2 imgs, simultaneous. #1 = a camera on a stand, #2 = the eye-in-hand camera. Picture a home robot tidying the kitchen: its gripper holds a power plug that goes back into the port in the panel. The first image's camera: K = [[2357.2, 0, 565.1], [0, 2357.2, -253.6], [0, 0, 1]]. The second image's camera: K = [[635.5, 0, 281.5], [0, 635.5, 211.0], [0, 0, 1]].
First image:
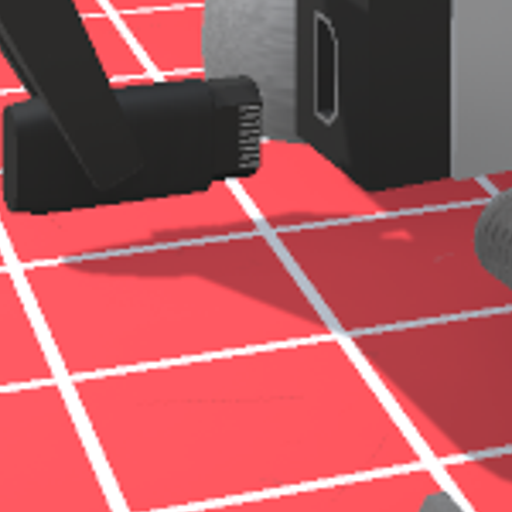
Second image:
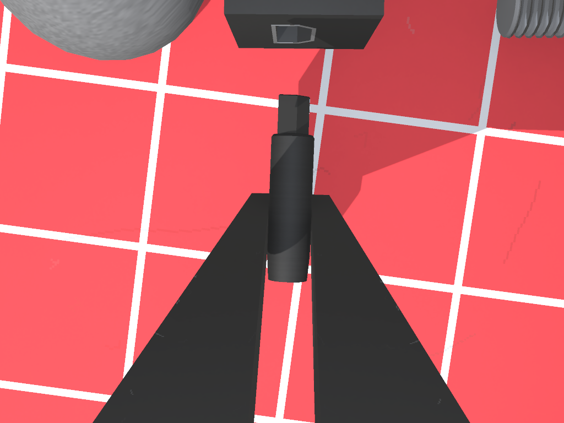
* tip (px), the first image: (254, 127)
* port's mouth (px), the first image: (326, 70)
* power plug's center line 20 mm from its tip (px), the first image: (145, 142)
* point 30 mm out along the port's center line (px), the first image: (167, 96)
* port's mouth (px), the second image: (293, 34)
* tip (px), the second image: (294, 99)
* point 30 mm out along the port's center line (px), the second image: (292, 164)
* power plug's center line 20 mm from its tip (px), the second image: (291, 181)
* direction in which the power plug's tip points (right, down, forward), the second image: [0.04, -1.00, -0.04]
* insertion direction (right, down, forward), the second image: [0.01, -1.00, -0.07]
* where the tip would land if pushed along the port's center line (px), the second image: (295, 42)
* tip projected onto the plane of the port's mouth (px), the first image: (327, 115)
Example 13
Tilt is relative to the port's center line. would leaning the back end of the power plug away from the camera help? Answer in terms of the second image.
yes
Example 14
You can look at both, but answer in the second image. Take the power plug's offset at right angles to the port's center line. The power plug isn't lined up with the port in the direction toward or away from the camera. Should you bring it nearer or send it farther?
Nearer
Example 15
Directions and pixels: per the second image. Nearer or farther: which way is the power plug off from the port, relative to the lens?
Farther
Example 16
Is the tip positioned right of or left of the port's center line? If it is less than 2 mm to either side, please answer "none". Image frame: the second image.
none
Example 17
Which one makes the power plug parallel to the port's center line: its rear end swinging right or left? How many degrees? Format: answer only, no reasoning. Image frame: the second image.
1° right
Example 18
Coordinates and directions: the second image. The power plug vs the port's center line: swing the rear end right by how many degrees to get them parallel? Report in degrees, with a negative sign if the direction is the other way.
+1
